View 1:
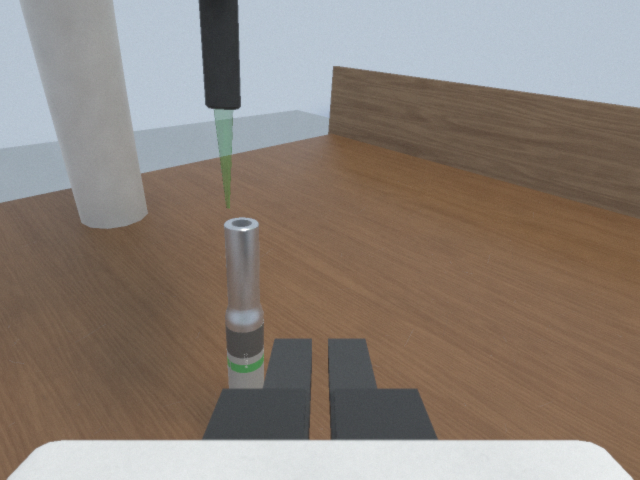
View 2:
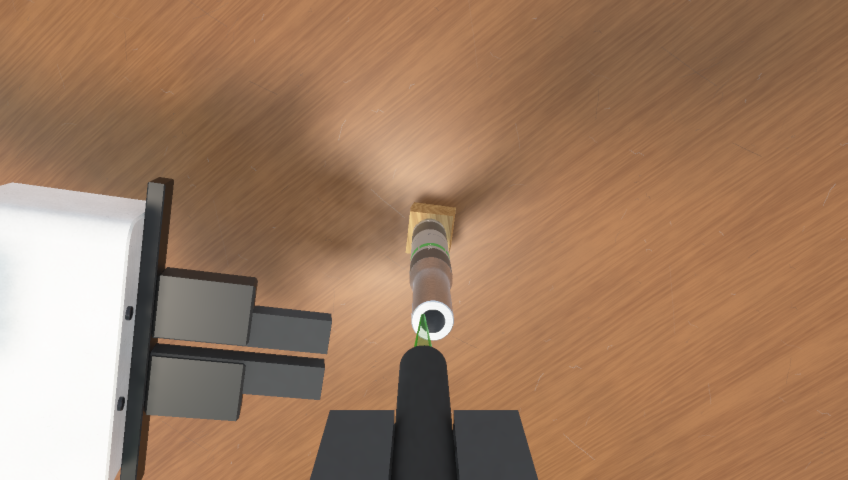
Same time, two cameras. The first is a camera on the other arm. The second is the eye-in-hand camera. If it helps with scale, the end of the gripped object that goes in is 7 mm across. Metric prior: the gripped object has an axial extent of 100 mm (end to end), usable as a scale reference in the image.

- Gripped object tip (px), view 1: (228, 208)
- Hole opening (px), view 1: (241, 223)
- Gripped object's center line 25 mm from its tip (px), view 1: (225, 145)
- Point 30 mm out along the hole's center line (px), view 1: (239, 151)
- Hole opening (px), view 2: (432, 321)
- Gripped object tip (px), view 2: (422, 315)
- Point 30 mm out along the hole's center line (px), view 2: (434, 358)
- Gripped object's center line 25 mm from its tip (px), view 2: (423, 345)
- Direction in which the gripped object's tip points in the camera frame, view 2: [0.00, -0.24, 0.97]
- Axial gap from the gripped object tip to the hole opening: 8 mm
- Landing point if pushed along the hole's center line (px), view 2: (422, 306)
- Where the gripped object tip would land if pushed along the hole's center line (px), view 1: (228, 226)
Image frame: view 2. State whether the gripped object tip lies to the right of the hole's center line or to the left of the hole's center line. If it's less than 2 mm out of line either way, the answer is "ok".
Left
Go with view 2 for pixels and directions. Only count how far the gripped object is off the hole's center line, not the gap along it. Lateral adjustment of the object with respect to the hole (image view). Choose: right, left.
Right
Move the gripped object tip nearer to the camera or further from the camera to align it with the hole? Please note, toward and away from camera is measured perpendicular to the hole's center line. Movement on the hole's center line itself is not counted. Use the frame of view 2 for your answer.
Further
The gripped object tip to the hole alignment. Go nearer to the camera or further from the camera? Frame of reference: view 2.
Further
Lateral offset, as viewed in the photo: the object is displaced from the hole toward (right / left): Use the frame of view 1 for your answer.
Left
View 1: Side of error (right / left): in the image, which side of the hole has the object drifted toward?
Left
